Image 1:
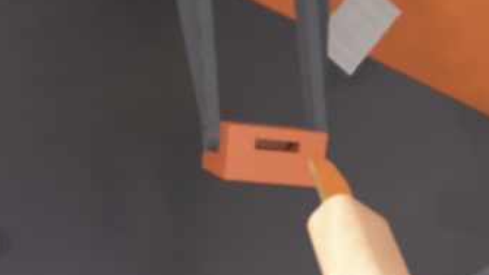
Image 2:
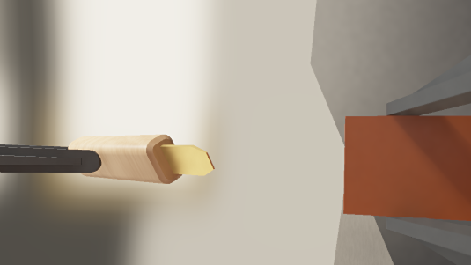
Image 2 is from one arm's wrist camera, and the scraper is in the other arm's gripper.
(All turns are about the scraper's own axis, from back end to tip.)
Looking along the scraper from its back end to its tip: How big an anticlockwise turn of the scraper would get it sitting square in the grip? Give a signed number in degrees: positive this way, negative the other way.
27.2
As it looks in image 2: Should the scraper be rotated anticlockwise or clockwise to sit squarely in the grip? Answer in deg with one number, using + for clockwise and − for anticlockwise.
27.2
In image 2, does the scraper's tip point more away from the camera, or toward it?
Toward
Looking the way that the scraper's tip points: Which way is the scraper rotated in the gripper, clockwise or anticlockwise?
Clockwise
